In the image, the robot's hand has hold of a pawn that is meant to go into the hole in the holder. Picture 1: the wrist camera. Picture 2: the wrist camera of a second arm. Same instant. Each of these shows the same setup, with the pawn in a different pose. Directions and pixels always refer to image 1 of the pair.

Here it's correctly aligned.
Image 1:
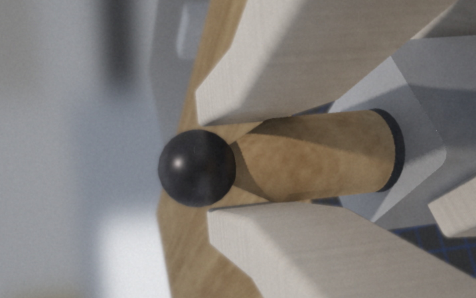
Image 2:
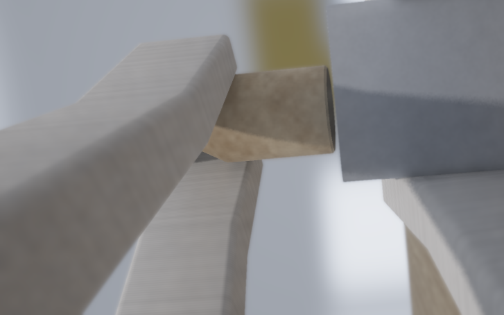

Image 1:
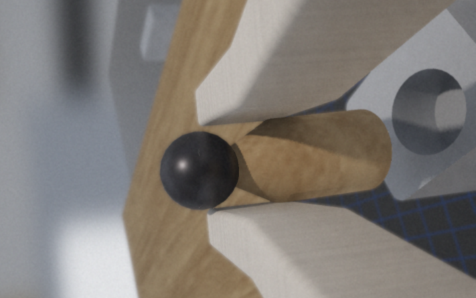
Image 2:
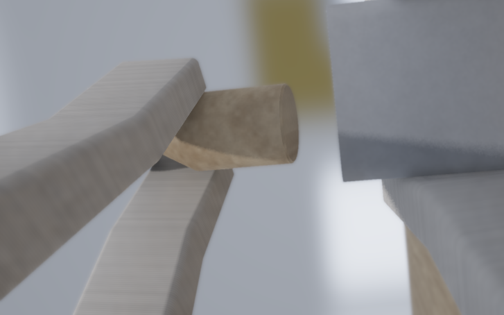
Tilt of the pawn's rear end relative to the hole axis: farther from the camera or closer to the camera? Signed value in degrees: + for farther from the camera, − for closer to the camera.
1.9
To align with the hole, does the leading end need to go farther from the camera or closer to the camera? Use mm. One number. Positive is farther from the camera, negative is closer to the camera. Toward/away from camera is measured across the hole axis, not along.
-6
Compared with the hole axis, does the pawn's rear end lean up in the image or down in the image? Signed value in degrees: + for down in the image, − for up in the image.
1.6
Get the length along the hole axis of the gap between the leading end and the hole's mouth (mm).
13 mm

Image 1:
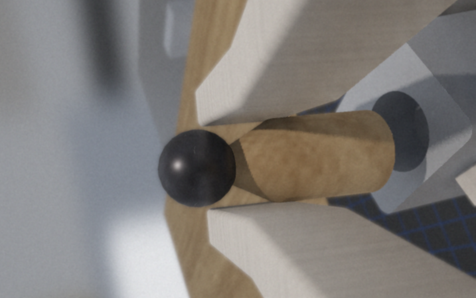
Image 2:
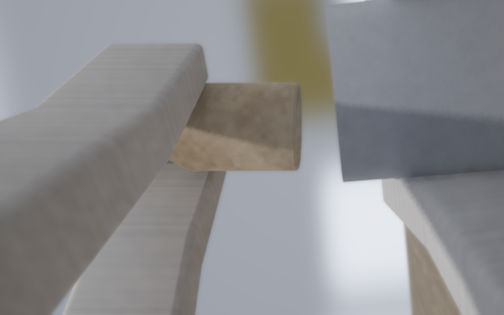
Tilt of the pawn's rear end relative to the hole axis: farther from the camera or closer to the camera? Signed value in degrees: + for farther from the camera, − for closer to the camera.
-0.4
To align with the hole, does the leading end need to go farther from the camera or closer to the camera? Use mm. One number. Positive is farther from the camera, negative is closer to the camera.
1
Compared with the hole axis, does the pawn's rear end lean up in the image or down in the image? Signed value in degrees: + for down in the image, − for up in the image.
-6.5
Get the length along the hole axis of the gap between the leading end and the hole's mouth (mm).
10 mm
